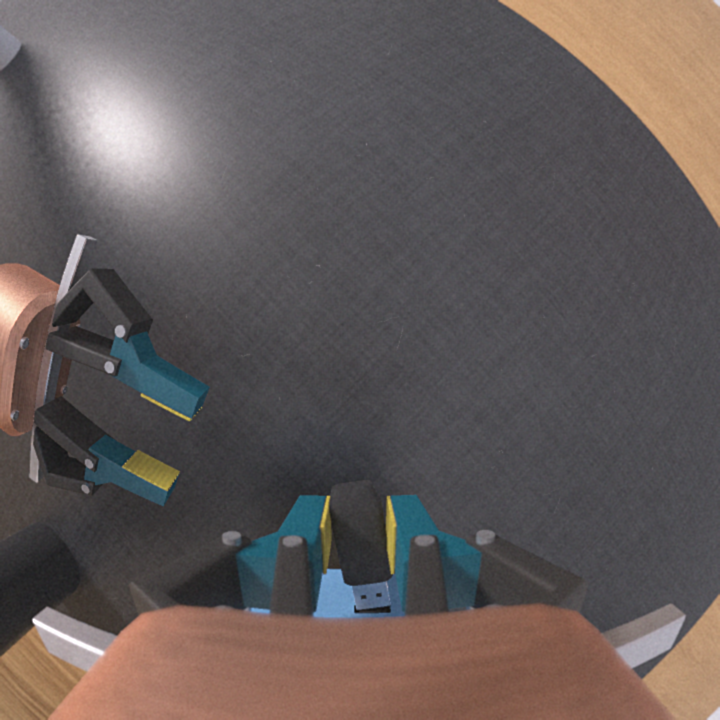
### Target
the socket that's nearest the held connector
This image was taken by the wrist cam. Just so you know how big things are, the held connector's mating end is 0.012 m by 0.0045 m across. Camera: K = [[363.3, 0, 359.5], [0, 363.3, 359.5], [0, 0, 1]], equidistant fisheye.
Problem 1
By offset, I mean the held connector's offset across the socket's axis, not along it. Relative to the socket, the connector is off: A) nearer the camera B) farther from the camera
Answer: B
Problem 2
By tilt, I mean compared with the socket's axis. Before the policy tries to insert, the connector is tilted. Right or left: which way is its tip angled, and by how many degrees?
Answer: Right, 9 degrees
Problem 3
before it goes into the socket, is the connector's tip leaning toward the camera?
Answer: yes
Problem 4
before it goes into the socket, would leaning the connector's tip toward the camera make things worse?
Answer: yes
